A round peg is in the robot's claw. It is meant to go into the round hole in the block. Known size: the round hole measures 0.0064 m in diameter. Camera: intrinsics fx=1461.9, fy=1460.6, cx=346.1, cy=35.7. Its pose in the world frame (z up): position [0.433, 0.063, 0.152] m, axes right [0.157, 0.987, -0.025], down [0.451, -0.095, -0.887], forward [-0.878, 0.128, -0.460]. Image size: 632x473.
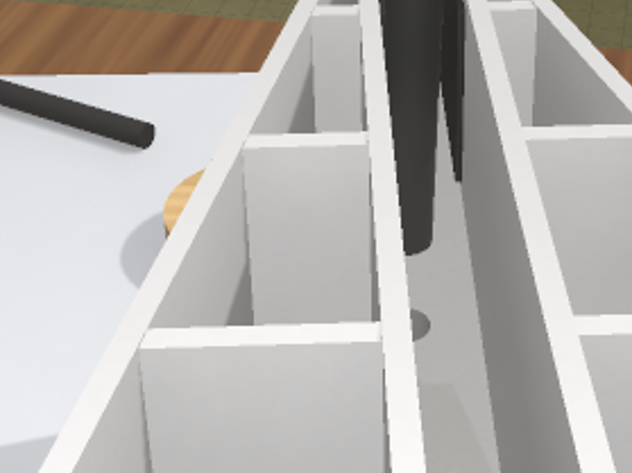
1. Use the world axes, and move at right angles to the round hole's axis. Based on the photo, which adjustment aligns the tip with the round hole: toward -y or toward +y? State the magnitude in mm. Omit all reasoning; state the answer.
+y, 1.4 mm

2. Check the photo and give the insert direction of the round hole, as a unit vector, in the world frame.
[0.00, 0.00, -1.00]

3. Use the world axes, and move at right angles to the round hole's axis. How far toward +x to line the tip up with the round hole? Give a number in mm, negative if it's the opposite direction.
-8.0

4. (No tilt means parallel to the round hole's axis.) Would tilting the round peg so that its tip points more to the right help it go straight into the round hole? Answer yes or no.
yes

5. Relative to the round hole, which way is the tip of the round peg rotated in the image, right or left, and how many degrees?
Left, 2 degrees

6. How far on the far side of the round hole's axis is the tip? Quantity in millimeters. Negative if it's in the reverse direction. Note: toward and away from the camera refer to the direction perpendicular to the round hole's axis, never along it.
-8.1

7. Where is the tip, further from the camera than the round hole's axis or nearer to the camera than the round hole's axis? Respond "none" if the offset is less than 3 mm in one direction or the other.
nearer

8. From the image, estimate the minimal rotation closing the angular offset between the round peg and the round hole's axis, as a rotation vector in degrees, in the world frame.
[2, -2, 0]
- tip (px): (403, 238)
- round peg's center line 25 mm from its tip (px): (410, 35)
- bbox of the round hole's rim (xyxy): [376, 308, 430, 342]
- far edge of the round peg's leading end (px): (403, 221)
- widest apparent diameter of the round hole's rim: 54 px
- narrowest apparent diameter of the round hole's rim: 34 px
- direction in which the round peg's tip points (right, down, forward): [-0.01, 0.87, 0.49]
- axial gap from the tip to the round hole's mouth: 18.2 mm
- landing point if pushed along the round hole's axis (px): (405, 370)
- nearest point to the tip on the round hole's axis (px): (402, 195)
